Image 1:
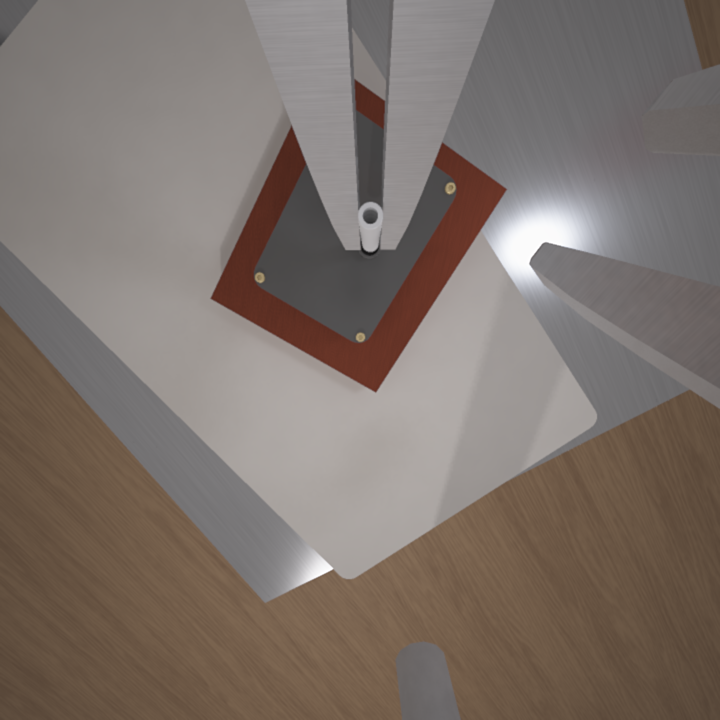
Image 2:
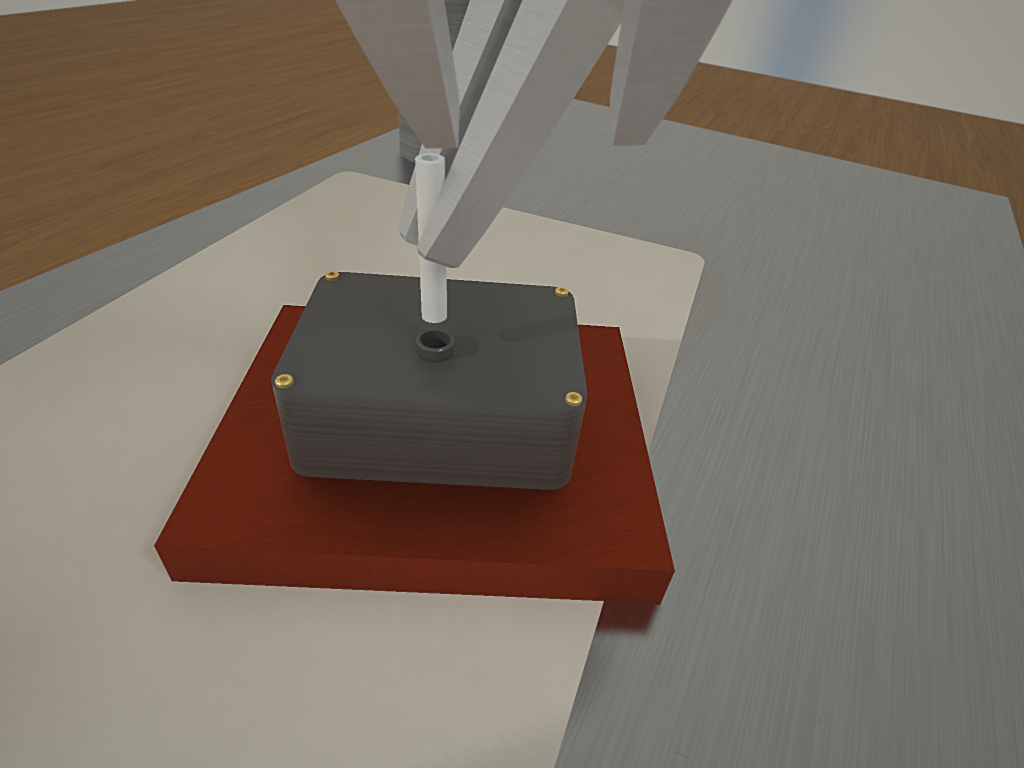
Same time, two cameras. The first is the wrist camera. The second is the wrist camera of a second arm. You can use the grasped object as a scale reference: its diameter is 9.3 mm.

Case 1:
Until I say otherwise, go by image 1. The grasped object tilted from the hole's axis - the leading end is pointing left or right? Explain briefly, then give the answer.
Leading end at [370, 242]
50 mm back along its center line: [370, 221]
If it were straight, that would be at [376, 221]
The difference has a component of 5.7 px left
At about 2.53 px/mm, that's 5.7 / 2.53 = 2.3 mm
Its top leans asin(2.3 / 50) = 3° that way, so its leading end points right
So: Right
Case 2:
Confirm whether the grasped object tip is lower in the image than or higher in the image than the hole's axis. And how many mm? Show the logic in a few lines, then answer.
Leading end at [370, 242], hole at [369, 245]
Gap along the axis ≈ 10.7 mm
Pushed straight in, it lands at [369, 246]
Its miss has a component of 0.4 px down in the image
Scale that way ≈ 1.77 px/mm
Offset = 0.4 / 1.77 = 0.2 mm
So: Lower, 0.2 mm
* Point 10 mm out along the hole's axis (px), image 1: [370, 242]
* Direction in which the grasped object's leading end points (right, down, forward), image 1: [0.04, -0.23, 0.97]
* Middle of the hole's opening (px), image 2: [435, 339]
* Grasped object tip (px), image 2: [434, 316]
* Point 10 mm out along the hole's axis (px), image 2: [435, 317]
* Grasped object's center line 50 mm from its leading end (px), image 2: [430, 183]
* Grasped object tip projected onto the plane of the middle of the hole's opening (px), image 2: [434, 339]
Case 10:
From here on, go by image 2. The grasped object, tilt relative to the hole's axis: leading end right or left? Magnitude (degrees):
Right, 1°
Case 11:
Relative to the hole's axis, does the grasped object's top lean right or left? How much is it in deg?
Left, 1°
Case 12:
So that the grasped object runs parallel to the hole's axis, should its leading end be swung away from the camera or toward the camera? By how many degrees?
Away, 2°
